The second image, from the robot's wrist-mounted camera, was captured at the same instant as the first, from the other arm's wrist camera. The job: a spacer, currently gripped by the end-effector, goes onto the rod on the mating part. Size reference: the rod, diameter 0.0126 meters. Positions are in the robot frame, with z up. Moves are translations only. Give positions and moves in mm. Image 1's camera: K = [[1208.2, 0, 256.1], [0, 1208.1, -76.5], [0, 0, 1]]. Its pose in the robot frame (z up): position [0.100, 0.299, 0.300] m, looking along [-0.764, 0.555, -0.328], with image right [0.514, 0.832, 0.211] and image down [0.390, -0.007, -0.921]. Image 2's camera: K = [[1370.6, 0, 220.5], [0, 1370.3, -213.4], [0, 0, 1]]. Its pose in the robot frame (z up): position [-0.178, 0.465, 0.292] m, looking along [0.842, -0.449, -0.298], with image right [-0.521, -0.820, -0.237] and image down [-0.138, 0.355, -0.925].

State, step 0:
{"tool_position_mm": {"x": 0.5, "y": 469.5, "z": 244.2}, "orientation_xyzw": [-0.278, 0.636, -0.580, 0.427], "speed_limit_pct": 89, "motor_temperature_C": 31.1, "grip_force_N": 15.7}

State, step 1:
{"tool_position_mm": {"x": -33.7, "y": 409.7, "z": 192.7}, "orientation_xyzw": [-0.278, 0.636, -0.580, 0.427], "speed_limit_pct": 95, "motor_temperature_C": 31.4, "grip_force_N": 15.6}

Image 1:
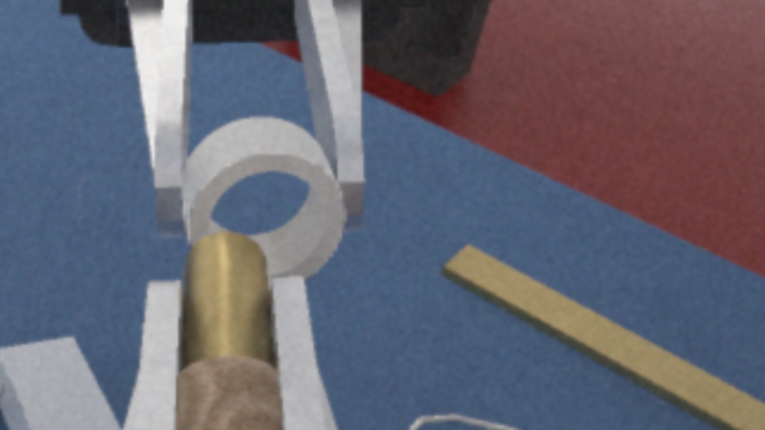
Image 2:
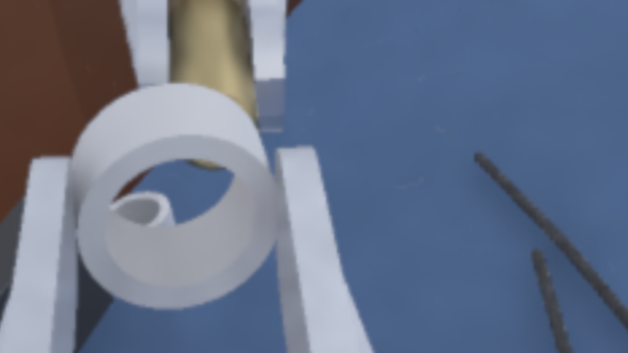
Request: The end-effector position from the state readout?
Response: {"x": -33.7, "y": 409.7, "z": 192.7}
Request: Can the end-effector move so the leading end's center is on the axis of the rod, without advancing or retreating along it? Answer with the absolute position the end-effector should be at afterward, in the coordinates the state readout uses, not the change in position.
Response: {"x": -36.8, "y": 404.2, "z": 189.8}
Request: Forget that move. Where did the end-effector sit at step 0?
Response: {"x": 0.5, "y": 469.5, "z": 244.2}
